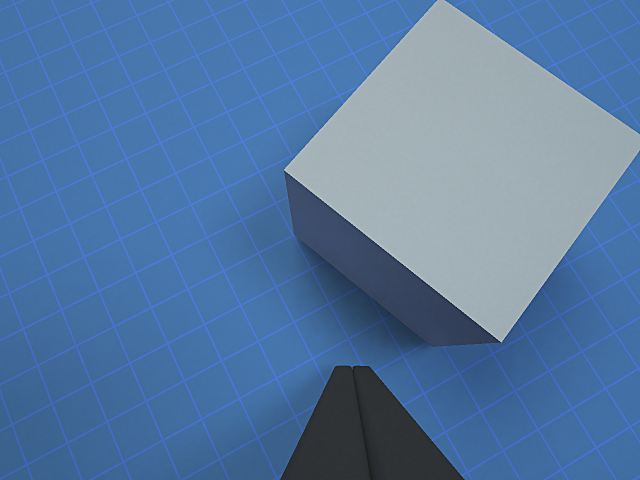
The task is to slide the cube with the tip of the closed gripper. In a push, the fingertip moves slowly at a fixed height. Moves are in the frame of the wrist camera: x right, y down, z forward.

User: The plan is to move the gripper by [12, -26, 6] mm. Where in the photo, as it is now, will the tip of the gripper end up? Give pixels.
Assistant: [395, 273]

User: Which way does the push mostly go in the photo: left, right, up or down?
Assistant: up

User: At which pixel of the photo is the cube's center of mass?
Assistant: [435, 196]

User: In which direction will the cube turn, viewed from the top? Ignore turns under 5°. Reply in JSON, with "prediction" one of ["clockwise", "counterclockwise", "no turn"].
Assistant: {"prediction": "no turn"}
